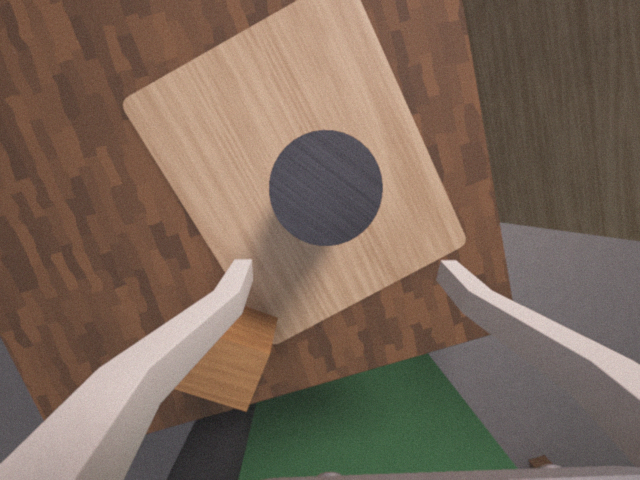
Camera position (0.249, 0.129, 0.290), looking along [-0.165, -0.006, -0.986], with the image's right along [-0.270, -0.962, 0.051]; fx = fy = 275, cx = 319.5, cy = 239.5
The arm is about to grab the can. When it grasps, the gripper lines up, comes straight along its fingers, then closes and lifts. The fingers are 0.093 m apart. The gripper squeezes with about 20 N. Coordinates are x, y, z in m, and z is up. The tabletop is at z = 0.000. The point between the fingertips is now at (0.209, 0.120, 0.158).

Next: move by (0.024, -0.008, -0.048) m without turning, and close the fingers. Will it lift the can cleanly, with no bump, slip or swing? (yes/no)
no
